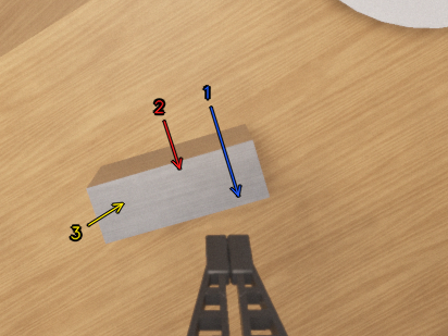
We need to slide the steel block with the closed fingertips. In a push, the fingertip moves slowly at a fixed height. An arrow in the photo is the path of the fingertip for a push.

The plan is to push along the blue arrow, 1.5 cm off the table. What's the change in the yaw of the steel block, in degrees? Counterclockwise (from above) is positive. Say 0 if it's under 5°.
-45
